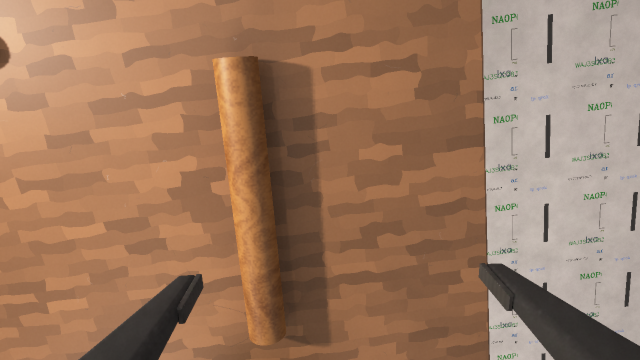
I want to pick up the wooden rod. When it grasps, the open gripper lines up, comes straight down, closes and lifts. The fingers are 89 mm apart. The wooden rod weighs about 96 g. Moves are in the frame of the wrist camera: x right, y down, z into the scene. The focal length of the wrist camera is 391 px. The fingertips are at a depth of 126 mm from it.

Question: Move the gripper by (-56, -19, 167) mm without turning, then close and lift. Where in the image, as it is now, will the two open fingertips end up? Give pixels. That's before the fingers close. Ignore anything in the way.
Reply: (195, 198) and (313, 194)

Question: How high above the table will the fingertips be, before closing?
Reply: 16 mm

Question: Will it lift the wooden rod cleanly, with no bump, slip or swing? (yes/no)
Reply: yes

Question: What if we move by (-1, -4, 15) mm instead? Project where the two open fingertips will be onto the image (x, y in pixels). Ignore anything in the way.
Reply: (211, 257) and (458, 248)

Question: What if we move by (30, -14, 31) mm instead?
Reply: (300, 226) and (520, 218)

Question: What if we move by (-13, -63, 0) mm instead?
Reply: (164, 85) and (439, 76)

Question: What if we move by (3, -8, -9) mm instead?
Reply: (204, 262) and (501, 250)

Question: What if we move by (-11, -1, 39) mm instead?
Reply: (204, 255) and (415, 247)

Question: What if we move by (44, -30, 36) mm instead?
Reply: (335, 184) and (549, 177)
